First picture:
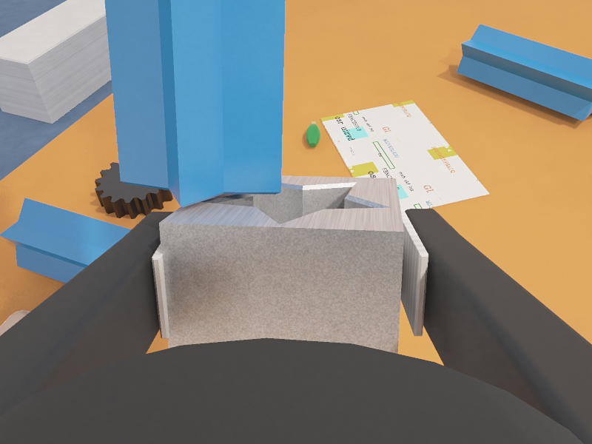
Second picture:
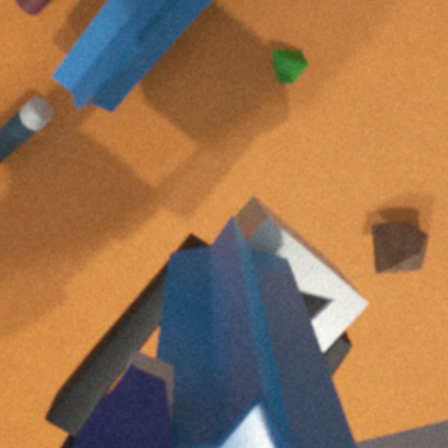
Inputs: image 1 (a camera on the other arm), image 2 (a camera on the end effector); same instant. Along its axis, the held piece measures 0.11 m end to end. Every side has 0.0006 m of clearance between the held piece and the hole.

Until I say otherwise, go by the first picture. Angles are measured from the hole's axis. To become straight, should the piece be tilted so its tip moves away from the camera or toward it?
It should be tilted so its tip moves toward the camera.
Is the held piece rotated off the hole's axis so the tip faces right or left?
Left
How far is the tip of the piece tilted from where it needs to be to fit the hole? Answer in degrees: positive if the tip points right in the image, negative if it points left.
-2°
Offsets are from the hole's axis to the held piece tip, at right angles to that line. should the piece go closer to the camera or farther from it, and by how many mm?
closer to the camera, 8.2 mm
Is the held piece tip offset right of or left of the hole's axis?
Left
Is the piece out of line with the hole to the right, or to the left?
left
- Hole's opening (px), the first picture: [296, 197]
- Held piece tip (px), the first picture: [206, 182]
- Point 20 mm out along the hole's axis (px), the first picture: [295, 117]
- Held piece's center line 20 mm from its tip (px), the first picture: [204, 105]
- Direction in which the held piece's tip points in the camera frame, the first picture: [-0.03, 0.93, 0.36]
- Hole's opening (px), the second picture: [271, 315]
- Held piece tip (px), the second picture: [227, 272]
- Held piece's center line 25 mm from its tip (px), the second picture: [231, 301]
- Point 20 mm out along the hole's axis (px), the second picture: [279, 336]
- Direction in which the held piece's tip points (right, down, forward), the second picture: [0.00, -0.33, 0.94]
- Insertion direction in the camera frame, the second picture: [-0.01, -0.24, 0.97]
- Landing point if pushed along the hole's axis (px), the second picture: [227, 270]
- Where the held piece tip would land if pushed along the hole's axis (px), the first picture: [207, 191]
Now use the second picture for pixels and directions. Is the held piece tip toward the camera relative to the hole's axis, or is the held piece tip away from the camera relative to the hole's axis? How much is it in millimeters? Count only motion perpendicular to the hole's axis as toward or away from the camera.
Toward, 21.8 mm
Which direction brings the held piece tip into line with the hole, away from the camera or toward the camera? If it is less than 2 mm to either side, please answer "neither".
Away
